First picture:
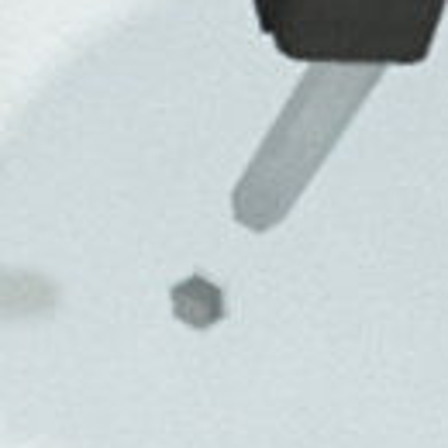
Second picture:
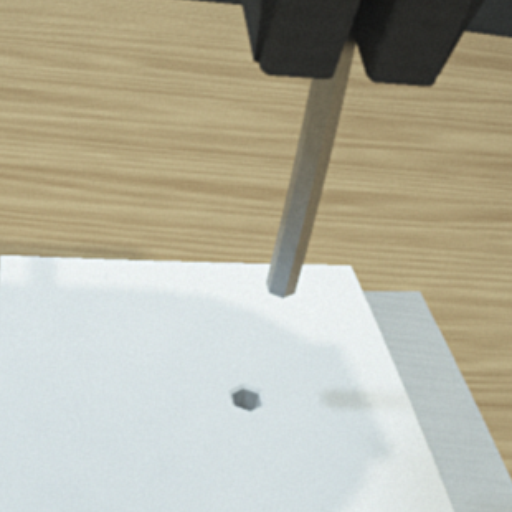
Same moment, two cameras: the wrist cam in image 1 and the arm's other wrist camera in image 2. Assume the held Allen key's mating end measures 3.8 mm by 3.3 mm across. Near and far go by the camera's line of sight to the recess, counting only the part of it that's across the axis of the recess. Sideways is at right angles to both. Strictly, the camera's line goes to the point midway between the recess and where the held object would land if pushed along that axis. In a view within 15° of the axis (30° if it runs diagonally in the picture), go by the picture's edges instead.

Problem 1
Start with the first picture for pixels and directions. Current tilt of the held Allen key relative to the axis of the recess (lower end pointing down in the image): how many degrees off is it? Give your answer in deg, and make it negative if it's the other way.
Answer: 1
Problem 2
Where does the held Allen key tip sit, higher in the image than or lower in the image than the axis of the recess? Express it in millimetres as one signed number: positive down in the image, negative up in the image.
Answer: 0.1
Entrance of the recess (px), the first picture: (198, 299)
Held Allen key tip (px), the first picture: (256, 208)
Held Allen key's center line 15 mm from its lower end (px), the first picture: (325, 101)
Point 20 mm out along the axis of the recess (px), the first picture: (275, 190)
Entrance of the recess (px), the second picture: (247, 397)
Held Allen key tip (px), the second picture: (279, 289)
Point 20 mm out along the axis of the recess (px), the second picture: (280, 271)
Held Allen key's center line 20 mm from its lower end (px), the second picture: (316, 140)
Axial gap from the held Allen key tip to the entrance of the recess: 17.2 mm
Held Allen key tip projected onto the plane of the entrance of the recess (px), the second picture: (251, 396)
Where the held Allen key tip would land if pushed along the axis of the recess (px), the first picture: (191, 300)
